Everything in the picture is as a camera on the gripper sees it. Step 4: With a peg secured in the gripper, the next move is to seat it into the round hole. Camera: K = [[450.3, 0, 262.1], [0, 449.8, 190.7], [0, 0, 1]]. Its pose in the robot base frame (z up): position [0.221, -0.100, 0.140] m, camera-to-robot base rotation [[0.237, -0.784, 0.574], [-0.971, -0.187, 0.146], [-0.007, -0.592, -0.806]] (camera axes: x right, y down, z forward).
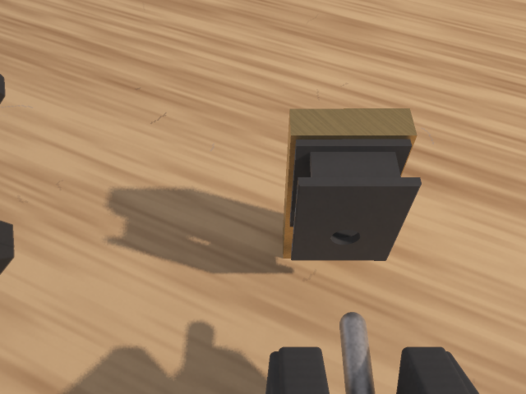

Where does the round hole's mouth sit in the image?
(345, 237)
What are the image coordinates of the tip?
(351, 313)
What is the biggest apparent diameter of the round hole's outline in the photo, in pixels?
29
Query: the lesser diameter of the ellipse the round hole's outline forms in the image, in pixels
15
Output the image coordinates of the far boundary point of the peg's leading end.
(351, 315)
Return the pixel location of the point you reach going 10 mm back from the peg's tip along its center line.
(356, 357)
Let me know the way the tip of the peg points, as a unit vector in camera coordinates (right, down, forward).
[0.01, -0.80, 0.59]
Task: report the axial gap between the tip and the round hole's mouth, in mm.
21
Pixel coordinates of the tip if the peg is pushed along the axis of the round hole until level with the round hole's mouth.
(342, 236)
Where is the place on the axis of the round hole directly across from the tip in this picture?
(354, 314)
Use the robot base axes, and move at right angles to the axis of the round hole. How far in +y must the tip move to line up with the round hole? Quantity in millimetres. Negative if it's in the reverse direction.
-1
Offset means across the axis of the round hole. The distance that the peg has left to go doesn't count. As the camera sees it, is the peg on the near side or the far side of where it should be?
the near side
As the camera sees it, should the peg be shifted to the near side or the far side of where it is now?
the far side
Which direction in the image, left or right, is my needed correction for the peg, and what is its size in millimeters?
Right, 1 mm
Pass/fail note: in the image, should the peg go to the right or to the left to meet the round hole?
To the right
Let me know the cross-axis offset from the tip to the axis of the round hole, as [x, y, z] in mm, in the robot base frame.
[0.2, -0.9, -0.7]
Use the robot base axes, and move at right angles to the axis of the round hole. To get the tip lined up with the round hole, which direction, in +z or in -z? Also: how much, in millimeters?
1 mm -z
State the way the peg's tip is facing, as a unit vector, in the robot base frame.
[0.97, 0.23, 0.00]
